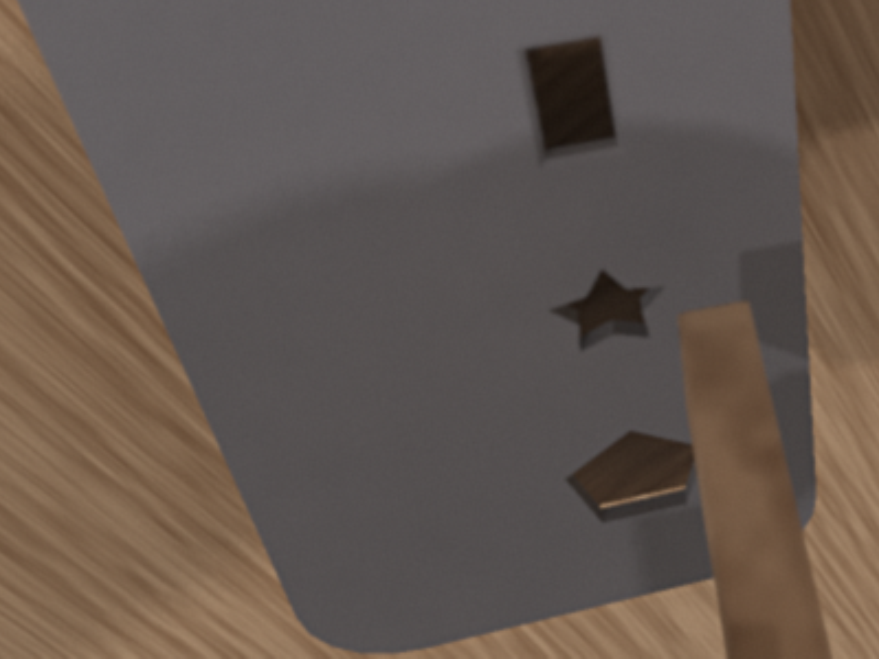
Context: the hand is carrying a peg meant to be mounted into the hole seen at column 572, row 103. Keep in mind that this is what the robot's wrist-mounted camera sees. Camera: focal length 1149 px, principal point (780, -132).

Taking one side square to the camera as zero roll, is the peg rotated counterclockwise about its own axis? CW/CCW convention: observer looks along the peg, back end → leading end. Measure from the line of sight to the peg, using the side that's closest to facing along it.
No
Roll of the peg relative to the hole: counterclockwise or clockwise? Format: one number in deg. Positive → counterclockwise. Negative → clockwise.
-1
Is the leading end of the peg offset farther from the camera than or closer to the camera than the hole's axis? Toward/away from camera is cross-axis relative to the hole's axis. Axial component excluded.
Farther
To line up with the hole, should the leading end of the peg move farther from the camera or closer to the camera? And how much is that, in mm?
20.9 mm closer
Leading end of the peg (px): (715, 346)
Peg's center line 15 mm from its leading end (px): (748, 517)
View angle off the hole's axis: 39°
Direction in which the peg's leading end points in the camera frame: [-0.21, -0.48, 0.85]
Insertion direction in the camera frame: [-0.21, -0.46, 0.86]
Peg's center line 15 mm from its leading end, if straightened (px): (747, 515)
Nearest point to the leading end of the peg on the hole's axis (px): (579, 181)
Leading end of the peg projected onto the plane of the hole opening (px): (699, 265)
